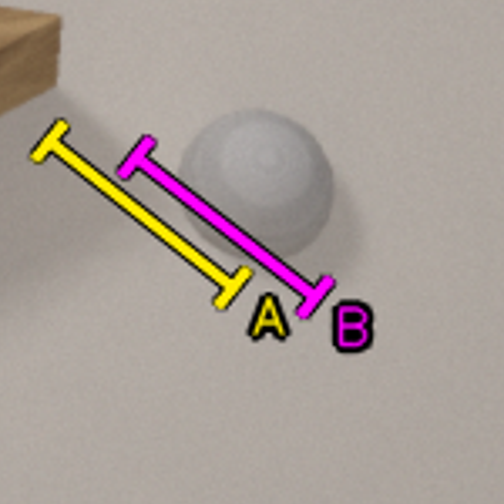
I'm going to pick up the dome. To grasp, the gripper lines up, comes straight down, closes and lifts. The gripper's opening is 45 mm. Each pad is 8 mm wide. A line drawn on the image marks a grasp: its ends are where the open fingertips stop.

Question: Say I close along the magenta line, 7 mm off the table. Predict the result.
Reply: It slips out as the fingers close.
